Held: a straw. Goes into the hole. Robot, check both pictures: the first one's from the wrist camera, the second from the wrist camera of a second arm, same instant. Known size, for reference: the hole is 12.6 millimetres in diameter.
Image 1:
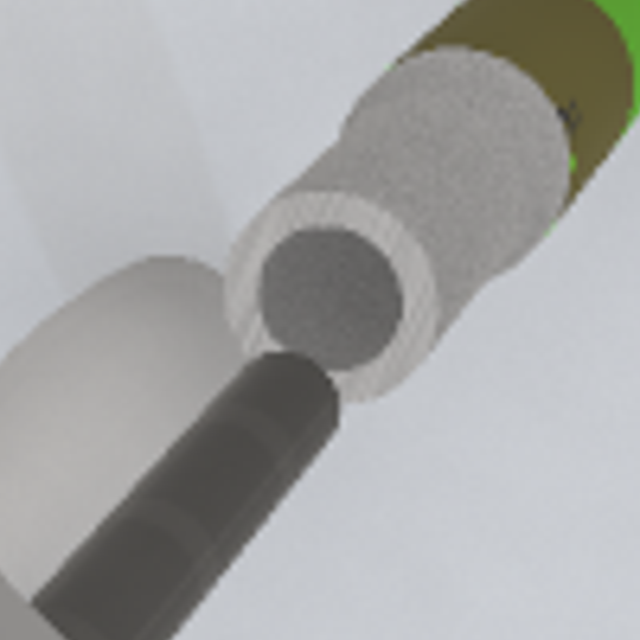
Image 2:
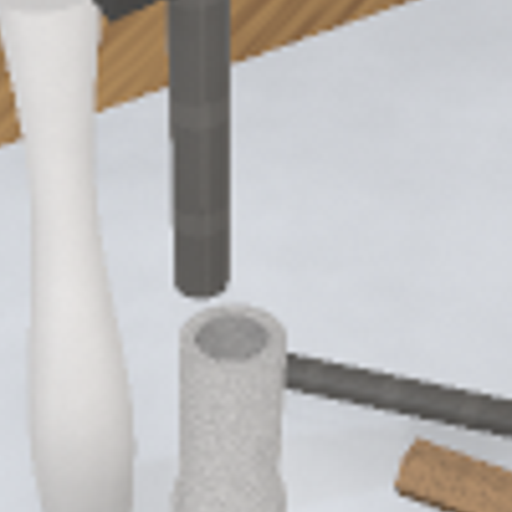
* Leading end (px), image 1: [286, 404]
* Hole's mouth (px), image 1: [329, 299]
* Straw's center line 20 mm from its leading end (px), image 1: [208, 496]
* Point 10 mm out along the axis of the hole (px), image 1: [294, 336]
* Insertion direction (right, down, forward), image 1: [0.32, -0.40, 0.86]
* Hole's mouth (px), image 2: [232, 338]
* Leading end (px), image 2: [201, 282]
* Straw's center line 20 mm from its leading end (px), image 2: [200, 179]
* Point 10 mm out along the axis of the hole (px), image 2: [233, 291]
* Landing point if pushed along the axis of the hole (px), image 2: [201, 334]
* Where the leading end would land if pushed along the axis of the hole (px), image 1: [325, 359]
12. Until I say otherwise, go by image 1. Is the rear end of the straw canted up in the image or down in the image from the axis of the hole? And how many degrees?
1 deg down
